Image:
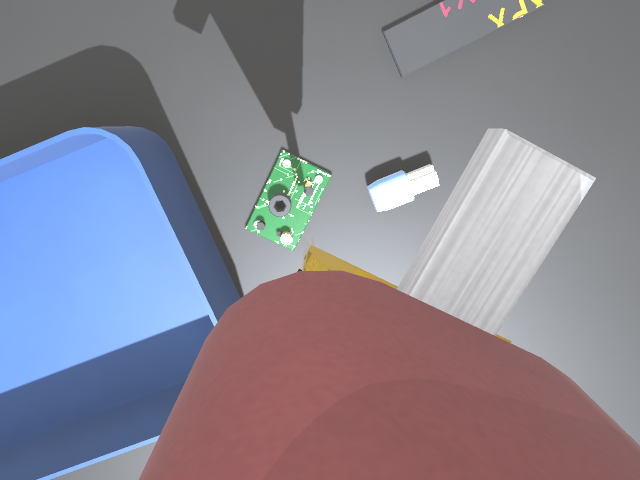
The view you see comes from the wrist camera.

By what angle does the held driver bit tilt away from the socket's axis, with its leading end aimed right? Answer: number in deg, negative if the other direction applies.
0
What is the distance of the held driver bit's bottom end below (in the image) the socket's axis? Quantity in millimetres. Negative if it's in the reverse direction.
12.3
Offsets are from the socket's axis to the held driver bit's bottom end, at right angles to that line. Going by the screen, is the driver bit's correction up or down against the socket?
The correction is up on the screen.
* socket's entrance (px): [279, 206]
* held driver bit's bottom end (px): [308, 239]
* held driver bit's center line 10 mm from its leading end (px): [308, 245]
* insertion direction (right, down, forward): [-0.02, -0.25, 0.97]
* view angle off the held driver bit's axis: 14 deg
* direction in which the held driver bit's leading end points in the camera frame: [-0.02, -0.25, 0.97]
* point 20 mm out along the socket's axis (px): [277, 213]
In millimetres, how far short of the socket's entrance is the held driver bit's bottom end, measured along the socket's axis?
Hard to tell when looking along the axis: roughly 12 to 38 mm. A side view would help.
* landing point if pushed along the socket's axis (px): [308, 228]
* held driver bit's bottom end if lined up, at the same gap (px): [276, 215]
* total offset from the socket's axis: 19.7 mm
